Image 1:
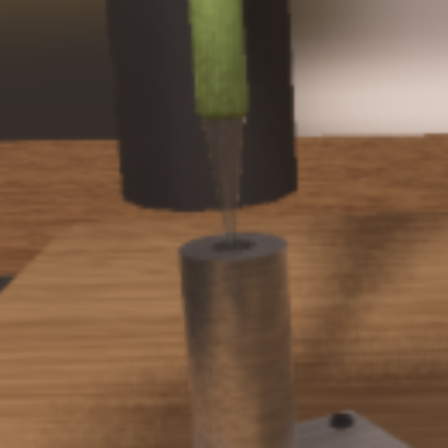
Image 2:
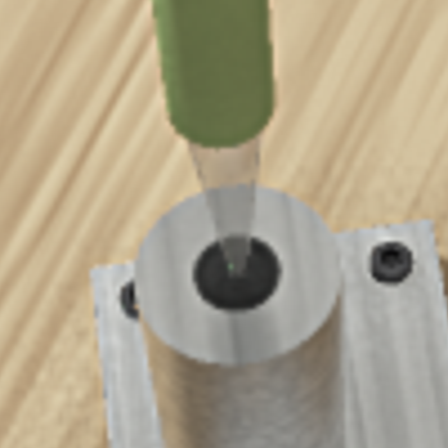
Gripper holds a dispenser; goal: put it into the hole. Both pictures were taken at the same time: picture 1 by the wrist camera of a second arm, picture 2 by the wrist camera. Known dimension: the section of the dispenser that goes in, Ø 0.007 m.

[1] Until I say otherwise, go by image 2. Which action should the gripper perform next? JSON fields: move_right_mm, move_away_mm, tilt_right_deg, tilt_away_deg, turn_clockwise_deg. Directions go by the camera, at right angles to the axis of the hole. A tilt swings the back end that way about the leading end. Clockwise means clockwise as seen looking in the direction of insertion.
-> {"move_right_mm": -0.1, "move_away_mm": -0.2, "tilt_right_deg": 0, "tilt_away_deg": 0, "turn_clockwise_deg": 0}
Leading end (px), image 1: [231, 245]
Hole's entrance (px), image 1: [233, 245]
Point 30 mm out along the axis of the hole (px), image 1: [221, 69]
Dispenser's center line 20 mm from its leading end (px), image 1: [223, 129]
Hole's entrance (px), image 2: [237, 273]
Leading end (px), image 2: [237, 269]
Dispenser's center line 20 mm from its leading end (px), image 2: [223, 127]
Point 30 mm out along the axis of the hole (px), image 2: [213, 48]
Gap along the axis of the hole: 0 mm
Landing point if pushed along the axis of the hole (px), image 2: [238, 270]
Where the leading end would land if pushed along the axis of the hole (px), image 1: [231, 246]
